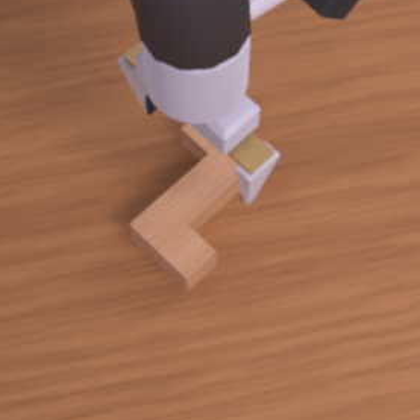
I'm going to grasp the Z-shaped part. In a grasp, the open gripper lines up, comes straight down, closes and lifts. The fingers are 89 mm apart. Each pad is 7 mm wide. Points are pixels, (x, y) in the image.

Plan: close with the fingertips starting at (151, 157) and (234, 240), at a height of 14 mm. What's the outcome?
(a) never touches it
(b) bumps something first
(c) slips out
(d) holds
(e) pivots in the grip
d
